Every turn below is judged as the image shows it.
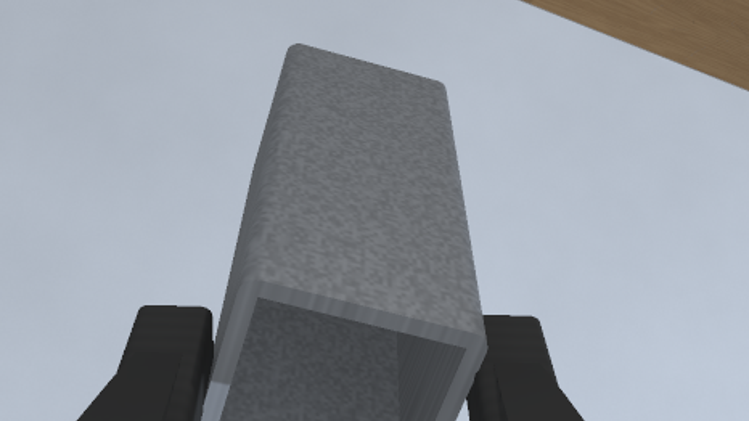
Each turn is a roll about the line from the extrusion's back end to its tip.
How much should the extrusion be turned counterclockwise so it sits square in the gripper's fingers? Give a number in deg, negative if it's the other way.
15

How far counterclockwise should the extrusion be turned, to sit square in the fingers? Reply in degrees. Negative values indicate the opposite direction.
15
